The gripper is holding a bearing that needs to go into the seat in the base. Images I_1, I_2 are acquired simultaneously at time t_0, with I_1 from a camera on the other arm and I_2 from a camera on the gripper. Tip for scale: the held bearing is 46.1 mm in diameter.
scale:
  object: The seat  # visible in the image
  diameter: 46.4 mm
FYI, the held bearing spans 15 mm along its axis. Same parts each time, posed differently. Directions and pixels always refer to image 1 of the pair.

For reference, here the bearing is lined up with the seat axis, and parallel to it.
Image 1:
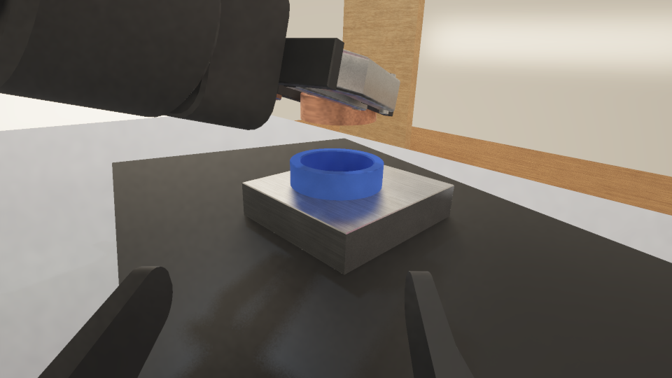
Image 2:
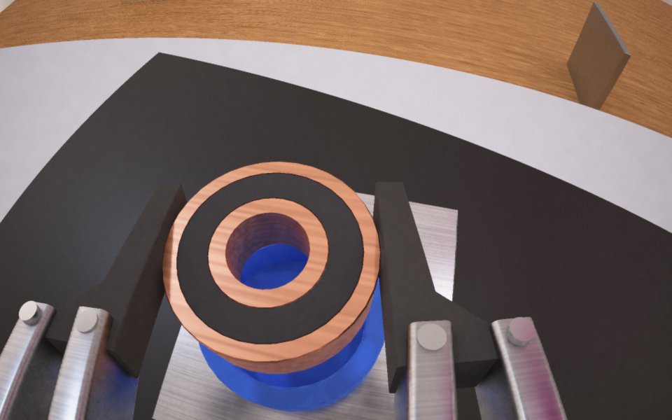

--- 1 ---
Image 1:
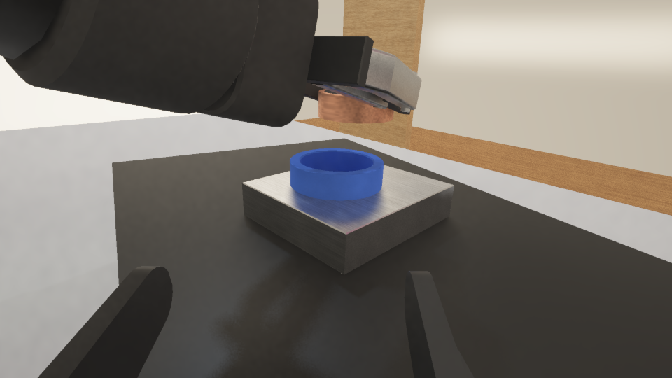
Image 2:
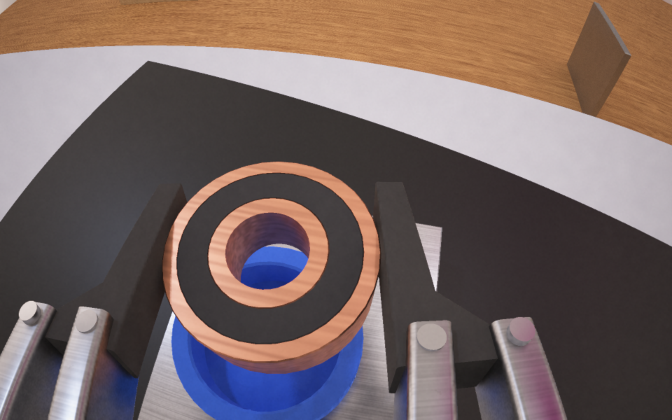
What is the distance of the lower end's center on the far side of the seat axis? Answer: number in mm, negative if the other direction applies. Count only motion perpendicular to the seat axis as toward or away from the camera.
2.3
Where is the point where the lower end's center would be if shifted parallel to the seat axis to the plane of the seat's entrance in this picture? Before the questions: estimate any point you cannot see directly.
(353, 159)
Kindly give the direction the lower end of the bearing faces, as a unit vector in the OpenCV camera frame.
[-0.03, 0.94, 0.35]
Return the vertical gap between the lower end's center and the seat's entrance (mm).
27.4
